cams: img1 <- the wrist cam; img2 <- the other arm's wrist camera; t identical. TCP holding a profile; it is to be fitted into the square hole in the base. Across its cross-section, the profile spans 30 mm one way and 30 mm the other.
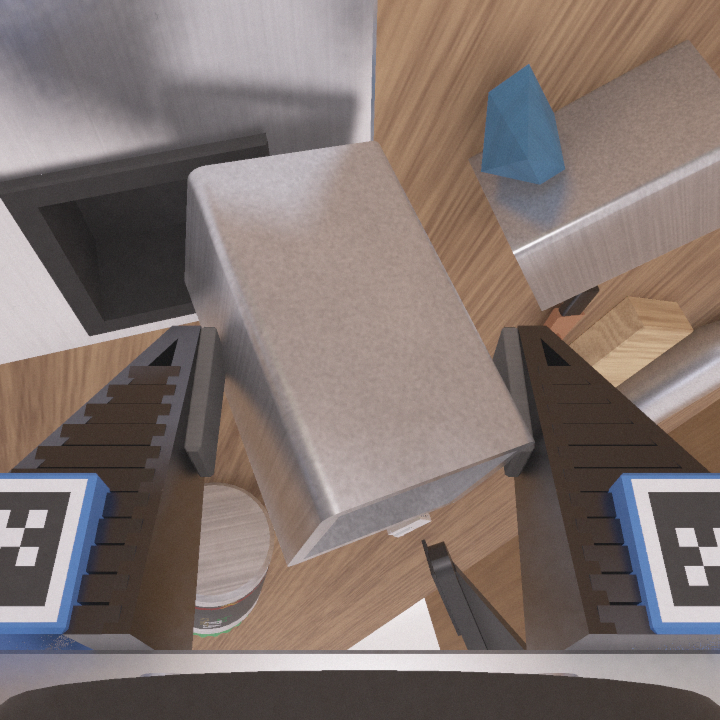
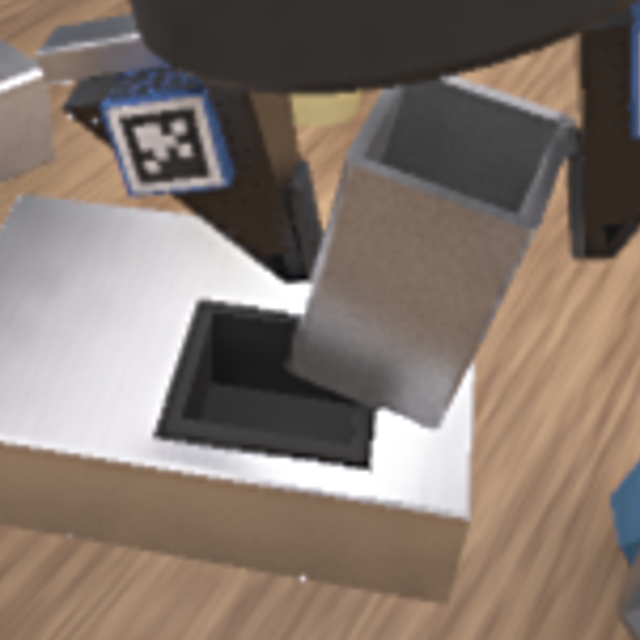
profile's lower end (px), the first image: (277, 218)
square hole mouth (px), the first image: (167, 252)
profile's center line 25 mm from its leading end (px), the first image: (334, 350)
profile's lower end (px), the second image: (384, 345)
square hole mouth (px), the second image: (277, 374)
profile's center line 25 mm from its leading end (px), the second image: (420, 253)
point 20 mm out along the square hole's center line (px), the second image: (284, 292)
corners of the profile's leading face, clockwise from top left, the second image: (336, 267), (480, 323), (438, 434), (283, 369)
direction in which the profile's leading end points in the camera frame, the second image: [-0.09, 0.63, 0.77]
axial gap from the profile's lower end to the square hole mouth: 4.2 mm
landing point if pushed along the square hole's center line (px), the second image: (381, 362)
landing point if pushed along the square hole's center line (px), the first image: (272, 199)

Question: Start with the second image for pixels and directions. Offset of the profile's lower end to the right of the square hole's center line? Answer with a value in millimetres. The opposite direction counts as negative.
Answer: 19.2

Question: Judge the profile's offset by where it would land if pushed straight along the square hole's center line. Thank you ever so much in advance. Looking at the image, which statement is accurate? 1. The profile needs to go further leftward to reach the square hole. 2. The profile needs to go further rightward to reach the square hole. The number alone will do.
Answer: 1

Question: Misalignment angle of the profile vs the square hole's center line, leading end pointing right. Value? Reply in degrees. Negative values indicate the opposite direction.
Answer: -7

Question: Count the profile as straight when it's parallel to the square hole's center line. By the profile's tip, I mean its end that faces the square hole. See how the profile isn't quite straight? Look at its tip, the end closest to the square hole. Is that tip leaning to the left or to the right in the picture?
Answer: Left

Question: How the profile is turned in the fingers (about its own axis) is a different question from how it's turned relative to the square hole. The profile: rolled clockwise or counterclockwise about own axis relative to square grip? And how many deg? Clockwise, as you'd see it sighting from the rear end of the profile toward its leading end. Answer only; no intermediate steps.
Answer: clockwise, 15 degrees

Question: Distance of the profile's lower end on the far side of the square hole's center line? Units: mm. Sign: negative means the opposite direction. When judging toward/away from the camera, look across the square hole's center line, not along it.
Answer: 7.1

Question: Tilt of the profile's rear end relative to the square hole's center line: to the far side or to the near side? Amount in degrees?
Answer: near side, 8 degrees

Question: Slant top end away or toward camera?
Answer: away

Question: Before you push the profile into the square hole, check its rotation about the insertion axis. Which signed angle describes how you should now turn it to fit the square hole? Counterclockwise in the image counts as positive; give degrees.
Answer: +12°

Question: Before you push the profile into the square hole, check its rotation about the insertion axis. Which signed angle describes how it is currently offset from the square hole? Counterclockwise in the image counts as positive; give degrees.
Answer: -12°
